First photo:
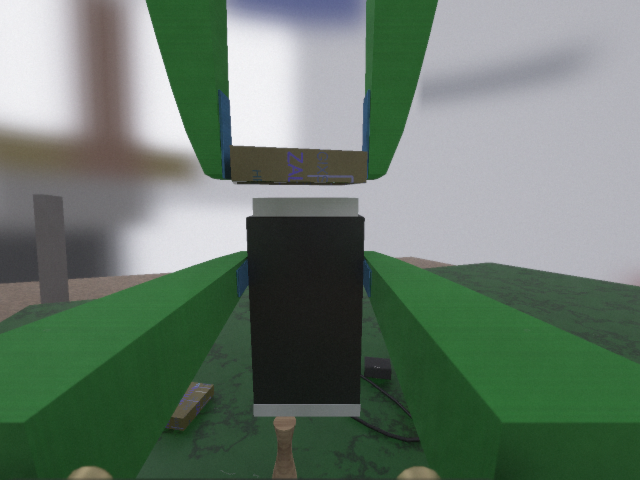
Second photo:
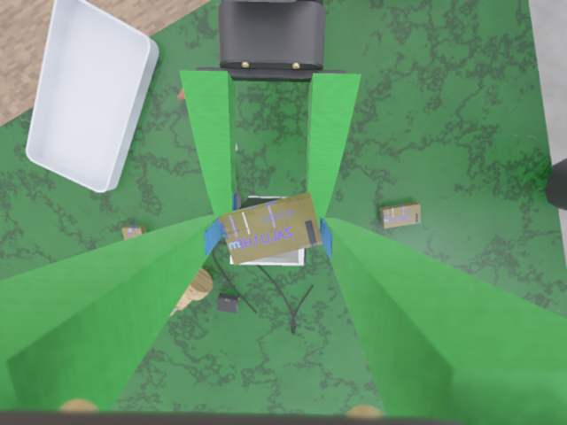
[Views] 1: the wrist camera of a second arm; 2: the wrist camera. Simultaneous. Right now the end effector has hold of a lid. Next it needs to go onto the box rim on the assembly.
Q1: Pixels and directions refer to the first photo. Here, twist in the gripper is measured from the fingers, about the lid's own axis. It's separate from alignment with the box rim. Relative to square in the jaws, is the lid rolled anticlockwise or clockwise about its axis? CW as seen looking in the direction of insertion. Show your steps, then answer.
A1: Across its leading end, its midline runs from (232, 183) to (353, 184)
Square in the fingers, that would run from (235, 183) to (357, 183)
So it's rolled about 16° anticlockwise
So: anticlockwise
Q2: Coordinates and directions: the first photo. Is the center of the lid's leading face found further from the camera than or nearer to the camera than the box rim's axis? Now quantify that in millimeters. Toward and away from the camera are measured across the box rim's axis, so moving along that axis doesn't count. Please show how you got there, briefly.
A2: The first photo: leading end at (296, 183), box rim at (306, 197)
The second photo: leading end at (272, 225), box rim at (266, 247)
Let g be the gap along the axis, d the offset away from the first photo's camera, and s the offset to the right in the first photo
s ≈ -4.8 mm
In the first photo it looks 6.1 mm out along the axis: 1.0 g + 0.01 d = 6.1
In the second photo it looks -14.1 mm out along the axis: 0.37 g + 0.9 d + 0.22 s = -14.1
Solving: g = 6.3 mm, d = -17.1 mm
So: 17.1 mm nearer
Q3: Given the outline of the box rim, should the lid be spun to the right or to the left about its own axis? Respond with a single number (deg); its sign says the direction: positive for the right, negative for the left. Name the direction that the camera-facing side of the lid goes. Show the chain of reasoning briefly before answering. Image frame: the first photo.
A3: Across its leading end, its midline runs from (232, 183) to (353, 184)
Matched to the box rim, that would run from (235, 183) to (357, 183)
So it's rolled about 16° to the right
So: -16
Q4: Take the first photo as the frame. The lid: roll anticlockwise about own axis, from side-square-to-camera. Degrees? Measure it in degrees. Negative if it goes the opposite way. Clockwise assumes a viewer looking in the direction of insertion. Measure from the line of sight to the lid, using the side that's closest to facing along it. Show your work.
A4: Across its leading end, its midline runs from (232, 183) to (353, 184)
Square to the camera, that would run from (234, 183) to (356, 184)
So it's rolled about 11° anticlockwise
So: 11
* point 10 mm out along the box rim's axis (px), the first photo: (306, 177)
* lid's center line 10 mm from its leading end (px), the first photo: (296, 160)
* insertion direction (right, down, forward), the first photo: [0.00, 0.99, 0.16]
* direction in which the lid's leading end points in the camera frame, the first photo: [0.00, 0.99, 0.16]
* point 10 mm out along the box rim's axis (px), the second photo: (265, 253)
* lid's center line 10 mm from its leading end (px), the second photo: (271, 229)
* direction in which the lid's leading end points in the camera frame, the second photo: [0.00, -0.23, 0.97]
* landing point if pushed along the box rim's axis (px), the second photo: (272, 222)
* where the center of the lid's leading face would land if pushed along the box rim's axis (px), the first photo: (296, 198)
